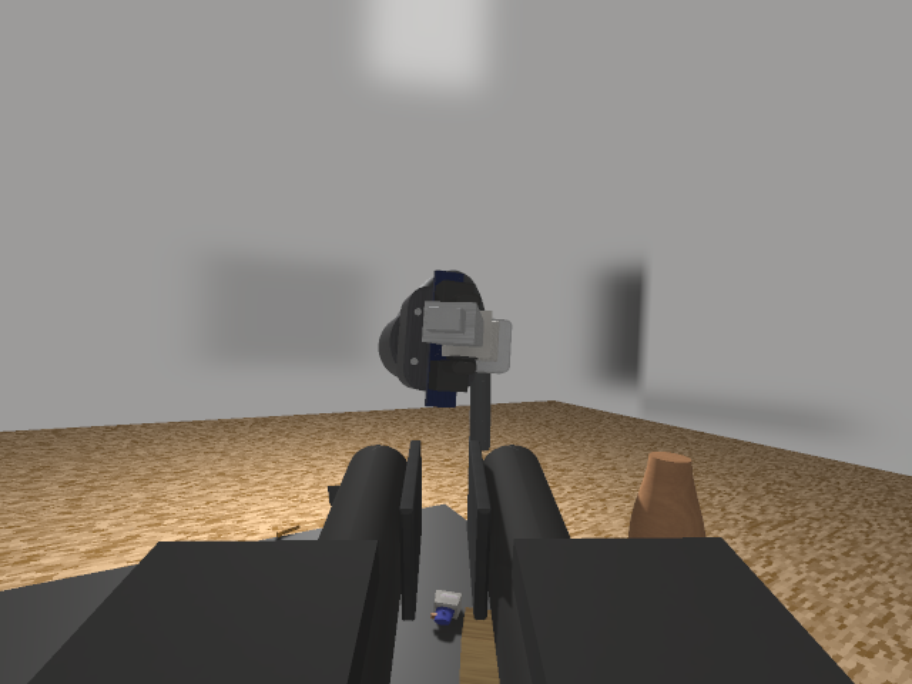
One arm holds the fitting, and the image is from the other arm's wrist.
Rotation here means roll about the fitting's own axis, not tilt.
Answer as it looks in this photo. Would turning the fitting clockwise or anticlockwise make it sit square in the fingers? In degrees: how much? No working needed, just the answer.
0°
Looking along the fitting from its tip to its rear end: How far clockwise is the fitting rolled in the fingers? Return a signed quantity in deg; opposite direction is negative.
0
